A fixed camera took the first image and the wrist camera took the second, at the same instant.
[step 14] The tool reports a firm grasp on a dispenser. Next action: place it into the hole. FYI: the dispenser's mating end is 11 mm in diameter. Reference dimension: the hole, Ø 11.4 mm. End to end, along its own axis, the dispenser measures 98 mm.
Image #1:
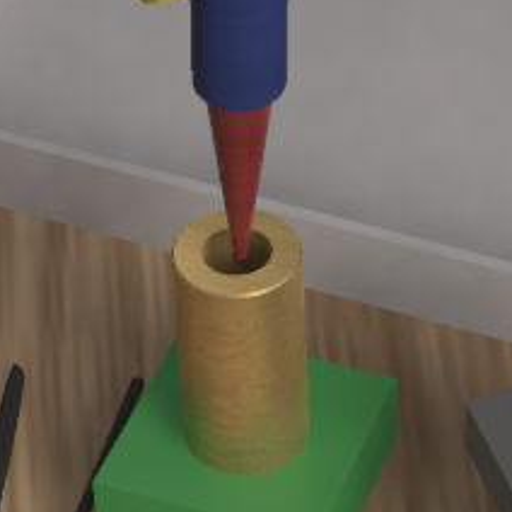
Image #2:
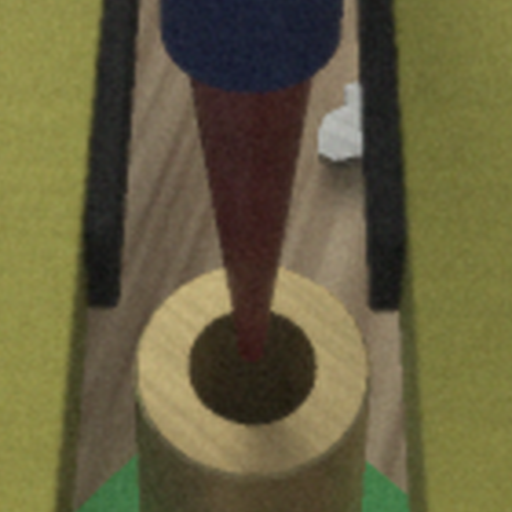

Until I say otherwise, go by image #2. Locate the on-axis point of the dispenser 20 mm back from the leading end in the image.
[251, 191]
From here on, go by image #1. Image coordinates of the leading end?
[240, 254]
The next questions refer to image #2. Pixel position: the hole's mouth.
[252, 365]
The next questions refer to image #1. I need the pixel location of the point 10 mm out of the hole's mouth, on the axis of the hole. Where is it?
[234, 203]
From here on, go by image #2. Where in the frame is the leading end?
[251, 351]
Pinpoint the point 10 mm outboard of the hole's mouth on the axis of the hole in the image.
[253, 295]
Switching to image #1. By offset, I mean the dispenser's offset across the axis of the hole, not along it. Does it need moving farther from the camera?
Yes.
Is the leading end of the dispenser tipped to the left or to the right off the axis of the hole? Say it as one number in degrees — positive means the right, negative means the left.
-2
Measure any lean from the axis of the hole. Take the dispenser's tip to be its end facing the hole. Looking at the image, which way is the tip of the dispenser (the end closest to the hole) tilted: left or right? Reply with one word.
left
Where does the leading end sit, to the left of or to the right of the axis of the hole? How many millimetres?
Right, 0.5 mm
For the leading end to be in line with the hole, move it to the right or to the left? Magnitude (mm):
Left, 0.5 mm
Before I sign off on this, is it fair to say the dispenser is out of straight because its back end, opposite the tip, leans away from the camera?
No
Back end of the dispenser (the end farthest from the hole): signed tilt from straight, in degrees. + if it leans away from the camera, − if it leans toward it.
-4°
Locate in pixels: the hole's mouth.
[236, 251]
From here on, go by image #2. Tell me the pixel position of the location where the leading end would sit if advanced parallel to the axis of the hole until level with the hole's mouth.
[251, 352]
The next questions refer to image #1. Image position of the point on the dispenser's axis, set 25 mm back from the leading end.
[239, 142]
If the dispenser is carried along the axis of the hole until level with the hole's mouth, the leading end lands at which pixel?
[240, 255]
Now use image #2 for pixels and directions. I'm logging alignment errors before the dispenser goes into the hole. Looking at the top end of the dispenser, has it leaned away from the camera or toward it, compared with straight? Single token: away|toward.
away
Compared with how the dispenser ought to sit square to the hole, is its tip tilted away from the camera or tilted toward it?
Toward it
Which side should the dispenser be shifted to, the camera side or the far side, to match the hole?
The camera side, 1.2 mm.
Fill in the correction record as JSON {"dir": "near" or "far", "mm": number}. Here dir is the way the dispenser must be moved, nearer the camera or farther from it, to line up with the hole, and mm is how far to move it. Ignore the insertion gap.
{"dir": "near", "mm": 1.2}
